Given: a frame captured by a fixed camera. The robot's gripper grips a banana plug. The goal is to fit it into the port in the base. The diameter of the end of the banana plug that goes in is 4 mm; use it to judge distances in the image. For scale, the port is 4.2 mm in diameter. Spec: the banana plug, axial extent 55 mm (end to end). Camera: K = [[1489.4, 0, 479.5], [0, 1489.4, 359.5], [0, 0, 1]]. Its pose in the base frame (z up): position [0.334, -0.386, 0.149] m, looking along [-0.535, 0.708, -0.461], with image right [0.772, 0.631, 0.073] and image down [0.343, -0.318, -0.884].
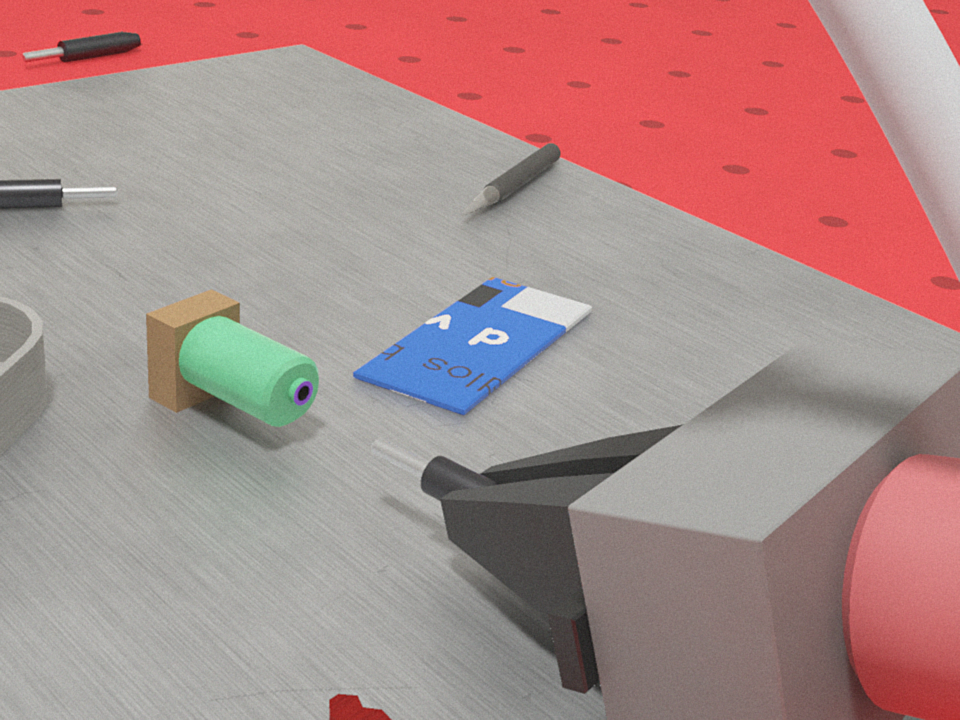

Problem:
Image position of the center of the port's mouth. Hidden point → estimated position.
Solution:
(303, 393)
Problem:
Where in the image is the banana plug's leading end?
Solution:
(375, 445)
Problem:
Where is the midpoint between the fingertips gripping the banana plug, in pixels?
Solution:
(467, 501)
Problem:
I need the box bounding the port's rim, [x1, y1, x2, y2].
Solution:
[297, 385, 309, 401]
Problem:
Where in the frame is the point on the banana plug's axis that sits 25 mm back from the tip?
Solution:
(457, 486)
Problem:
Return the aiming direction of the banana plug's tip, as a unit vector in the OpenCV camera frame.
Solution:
[-0.77, -0.34, 0.55]
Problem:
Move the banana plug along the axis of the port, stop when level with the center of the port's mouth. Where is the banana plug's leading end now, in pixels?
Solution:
(282, 397)
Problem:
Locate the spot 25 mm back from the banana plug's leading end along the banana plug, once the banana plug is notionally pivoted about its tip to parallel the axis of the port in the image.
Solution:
(458, 487)
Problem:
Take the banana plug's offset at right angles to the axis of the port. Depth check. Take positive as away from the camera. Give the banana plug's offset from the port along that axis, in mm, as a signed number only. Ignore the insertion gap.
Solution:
-6.5
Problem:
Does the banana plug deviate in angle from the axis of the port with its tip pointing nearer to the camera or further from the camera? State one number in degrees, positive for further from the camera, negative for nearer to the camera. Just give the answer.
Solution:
1
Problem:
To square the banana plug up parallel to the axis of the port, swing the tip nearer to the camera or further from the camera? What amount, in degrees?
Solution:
Nearer, 1 degree
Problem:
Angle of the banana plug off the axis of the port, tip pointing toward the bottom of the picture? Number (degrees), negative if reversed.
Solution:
0
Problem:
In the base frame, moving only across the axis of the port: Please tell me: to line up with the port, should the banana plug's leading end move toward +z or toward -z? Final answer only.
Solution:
-z
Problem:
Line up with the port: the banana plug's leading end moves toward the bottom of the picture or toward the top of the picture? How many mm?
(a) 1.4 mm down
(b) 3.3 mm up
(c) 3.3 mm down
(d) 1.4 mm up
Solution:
b
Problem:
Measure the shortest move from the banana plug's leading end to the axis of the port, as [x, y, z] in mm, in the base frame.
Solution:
[0.0, 7.1, -1.5]
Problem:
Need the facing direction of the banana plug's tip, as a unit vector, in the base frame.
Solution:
[-1.00, 0.01, -0.01]
